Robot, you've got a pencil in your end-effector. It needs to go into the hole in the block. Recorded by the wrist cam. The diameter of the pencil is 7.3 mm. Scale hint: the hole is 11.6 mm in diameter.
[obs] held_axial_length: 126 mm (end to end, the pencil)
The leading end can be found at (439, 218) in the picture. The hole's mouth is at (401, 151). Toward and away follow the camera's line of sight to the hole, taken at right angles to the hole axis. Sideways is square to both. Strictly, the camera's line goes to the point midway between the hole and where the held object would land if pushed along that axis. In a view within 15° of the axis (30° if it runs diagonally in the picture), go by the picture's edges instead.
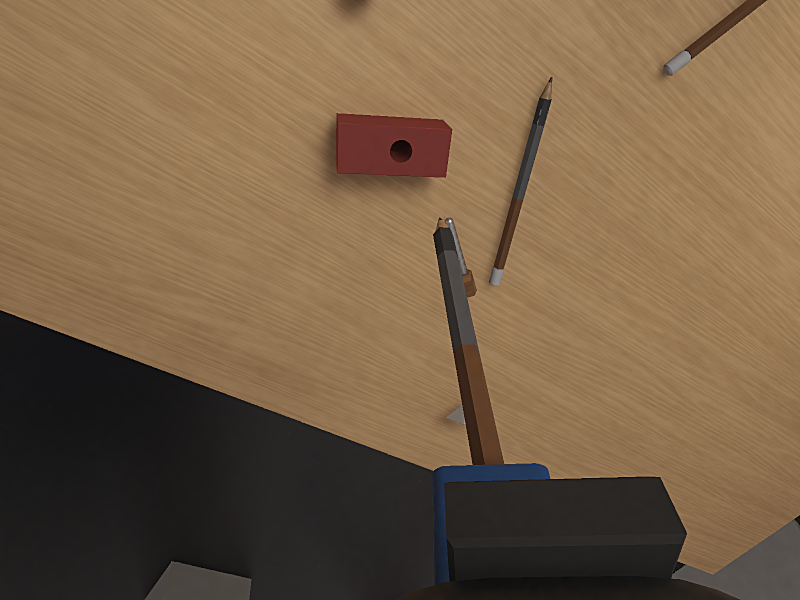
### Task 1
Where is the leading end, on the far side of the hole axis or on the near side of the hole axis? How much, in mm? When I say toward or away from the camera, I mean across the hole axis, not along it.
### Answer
far side, 2.7 mm

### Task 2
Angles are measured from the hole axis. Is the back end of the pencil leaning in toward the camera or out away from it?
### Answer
away

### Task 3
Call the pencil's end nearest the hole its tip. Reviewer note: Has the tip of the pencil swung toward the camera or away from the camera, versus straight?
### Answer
The tip has swung 7° toward the camera.

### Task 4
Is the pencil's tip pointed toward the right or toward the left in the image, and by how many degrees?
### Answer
Toward the right, 9°
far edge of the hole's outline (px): (406, 161)
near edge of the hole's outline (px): (395, 141)
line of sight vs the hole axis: 17°
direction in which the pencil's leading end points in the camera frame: [-0.05, -0.67, 0.74]
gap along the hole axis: 86.0 mm
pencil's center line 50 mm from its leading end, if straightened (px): (474, 284)
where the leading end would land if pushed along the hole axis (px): (406, 154)
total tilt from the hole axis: 11°
